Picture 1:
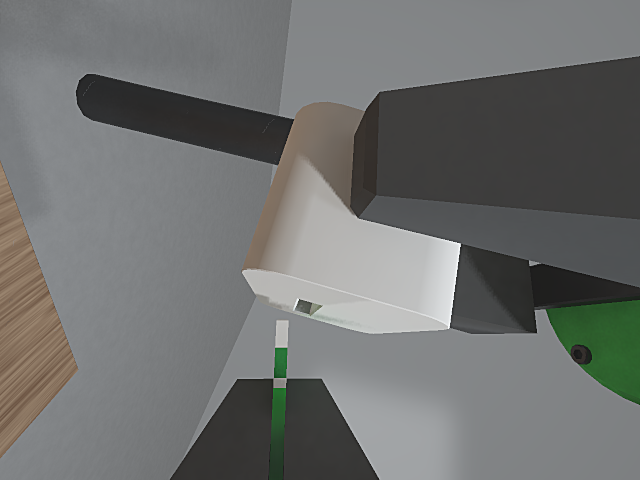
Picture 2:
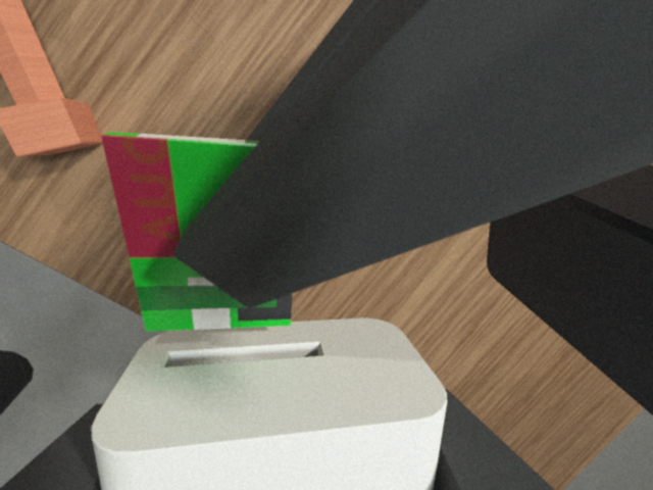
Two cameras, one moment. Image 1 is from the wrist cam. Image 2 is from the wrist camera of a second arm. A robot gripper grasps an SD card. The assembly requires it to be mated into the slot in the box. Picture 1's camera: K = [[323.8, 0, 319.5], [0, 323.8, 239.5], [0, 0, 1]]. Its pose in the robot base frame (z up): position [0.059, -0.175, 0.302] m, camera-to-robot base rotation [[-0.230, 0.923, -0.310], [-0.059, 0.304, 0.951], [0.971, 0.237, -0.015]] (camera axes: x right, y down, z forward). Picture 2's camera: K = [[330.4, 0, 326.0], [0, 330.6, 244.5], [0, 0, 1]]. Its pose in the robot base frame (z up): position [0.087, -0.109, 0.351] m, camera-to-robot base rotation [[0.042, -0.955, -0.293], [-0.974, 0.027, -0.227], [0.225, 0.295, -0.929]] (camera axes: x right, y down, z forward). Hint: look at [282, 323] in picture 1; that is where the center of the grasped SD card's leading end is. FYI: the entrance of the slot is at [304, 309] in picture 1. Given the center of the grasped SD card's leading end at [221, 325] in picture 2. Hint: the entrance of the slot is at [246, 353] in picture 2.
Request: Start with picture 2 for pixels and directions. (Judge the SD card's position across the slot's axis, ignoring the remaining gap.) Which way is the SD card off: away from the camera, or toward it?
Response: away

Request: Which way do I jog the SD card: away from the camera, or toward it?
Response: toward

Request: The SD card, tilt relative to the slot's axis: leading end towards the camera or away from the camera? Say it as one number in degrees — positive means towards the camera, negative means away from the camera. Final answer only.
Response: -14

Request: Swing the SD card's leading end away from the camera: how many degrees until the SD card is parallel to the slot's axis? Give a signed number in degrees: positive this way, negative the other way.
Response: -14

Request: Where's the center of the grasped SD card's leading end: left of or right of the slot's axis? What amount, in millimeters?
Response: left, 3.9 mm

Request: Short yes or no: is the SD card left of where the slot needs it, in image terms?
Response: Yes
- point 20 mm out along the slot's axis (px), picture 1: [275, 416]
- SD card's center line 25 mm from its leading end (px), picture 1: [276, 461]
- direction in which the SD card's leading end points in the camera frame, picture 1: [0.01, -0.95, 0.31]
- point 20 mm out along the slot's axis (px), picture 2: [242, 241]
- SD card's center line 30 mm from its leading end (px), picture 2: [208, 154]
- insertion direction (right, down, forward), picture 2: [-0.04, 0.96, 0.27]
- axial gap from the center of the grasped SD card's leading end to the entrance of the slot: 3.8 mm
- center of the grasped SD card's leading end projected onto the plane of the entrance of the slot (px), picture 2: [222, 343]
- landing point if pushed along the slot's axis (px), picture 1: [287, 306]

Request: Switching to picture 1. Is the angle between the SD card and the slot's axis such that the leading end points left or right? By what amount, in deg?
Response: left, 14°

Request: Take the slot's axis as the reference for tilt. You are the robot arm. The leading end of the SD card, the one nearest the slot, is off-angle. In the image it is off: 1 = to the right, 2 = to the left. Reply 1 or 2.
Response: 2
